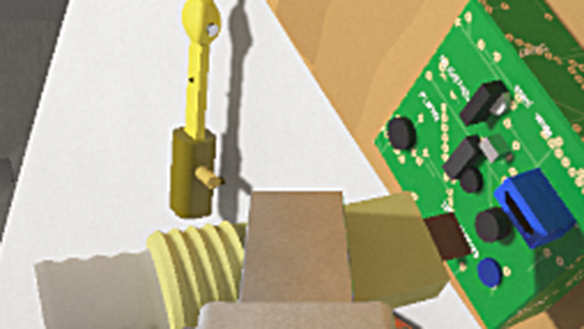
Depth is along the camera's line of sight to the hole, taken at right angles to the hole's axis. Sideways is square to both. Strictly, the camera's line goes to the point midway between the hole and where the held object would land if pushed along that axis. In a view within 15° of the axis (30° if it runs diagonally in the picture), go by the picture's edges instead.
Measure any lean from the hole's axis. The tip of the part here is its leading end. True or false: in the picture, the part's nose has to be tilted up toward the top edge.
True
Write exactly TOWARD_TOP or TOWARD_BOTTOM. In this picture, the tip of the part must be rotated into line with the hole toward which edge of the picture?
TOWARD_TOP
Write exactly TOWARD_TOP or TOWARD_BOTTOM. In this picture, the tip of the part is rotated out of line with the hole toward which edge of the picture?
TOWARD_BOTTOM
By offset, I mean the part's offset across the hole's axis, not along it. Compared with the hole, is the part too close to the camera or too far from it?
Too far
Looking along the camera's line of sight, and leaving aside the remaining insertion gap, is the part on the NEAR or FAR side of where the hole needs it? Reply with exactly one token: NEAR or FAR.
FAR
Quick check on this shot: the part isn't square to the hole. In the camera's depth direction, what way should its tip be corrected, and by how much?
Away from the camera, 12°
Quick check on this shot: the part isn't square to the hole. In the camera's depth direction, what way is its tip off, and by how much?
Toward the camera, 12°
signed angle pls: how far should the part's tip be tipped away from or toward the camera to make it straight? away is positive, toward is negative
+12°
